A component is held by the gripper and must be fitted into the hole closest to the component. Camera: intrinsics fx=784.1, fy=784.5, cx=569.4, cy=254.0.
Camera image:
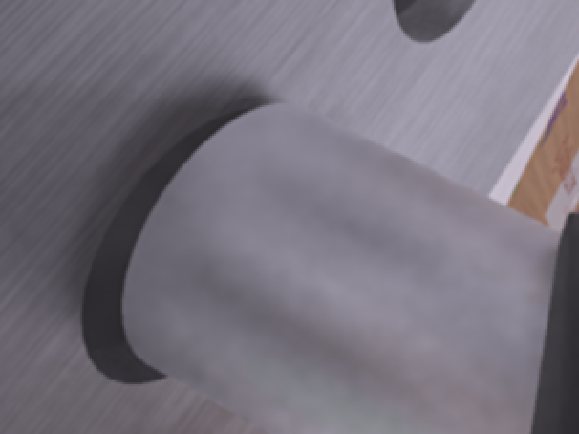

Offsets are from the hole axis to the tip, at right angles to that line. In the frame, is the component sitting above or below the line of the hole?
Above

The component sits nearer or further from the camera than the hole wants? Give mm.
Nearer, 1 mm.

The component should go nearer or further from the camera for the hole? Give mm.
Further, 1 mm.
